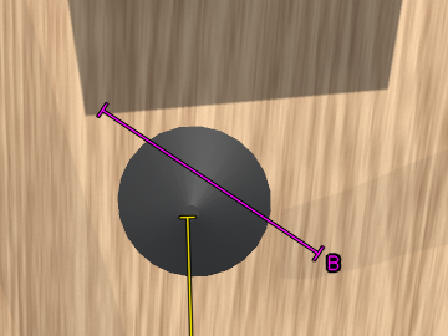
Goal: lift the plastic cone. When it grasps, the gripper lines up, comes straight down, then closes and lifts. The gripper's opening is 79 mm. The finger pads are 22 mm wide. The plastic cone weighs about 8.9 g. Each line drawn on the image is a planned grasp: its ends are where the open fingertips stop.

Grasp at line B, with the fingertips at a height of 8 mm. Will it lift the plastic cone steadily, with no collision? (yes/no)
no
